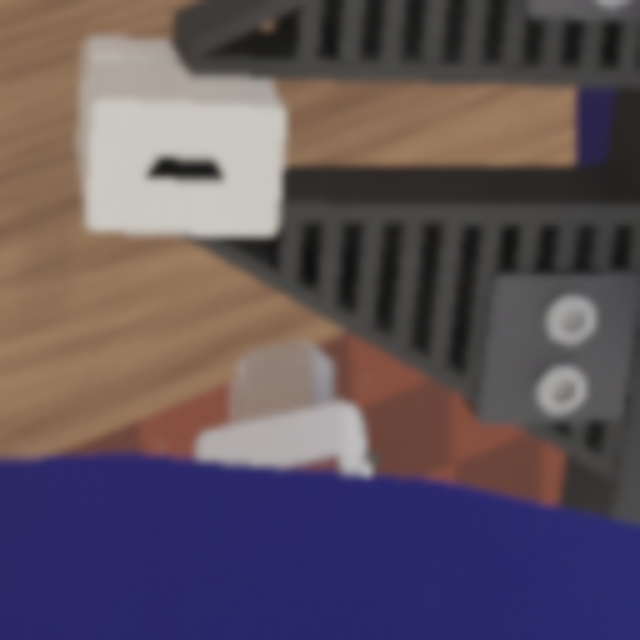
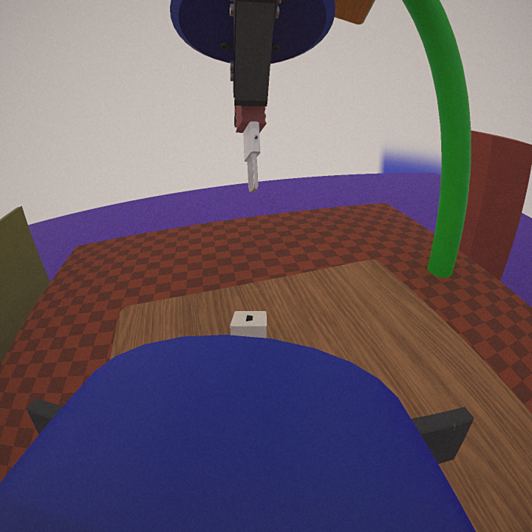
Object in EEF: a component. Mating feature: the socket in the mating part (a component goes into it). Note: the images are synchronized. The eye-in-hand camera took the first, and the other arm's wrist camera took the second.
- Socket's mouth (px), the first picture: [185, 169]
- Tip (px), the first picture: [279, 353]
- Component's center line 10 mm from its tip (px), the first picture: [279, 422]
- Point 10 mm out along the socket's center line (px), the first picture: [195, 205]
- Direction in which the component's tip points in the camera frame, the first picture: [-0.05, -0.26, 0.96]
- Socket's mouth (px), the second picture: [249, 318]
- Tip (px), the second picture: [253, 190]
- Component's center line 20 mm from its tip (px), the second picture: [251, 137]
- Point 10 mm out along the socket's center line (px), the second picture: [249, 291]
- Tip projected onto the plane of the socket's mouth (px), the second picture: [254, 320]
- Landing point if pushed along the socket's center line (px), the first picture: [212, 150]
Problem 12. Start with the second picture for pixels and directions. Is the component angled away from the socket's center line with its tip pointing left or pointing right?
Right
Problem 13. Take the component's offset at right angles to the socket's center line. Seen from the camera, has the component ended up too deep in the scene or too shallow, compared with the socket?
Too shallow
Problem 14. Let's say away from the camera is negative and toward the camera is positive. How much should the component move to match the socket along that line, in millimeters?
-2 mm
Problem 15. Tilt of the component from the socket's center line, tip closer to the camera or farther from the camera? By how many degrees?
8 degrees closer
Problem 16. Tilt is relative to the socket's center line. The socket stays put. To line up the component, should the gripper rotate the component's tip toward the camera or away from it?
Rotate the tip 8° away from the camera.
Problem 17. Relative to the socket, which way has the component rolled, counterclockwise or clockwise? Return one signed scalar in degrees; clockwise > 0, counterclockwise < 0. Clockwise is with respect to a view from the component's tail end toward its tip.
-19
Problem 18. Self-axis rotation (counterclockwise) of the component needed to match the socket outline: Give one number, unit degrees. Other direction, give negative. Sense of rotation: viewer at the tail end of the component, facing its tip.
-19
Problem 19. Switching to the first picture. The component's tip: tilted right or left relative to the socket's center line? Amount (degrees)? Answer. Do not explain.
8 degrees right
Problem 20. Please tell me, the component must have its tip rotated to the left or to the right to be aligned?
To the left.
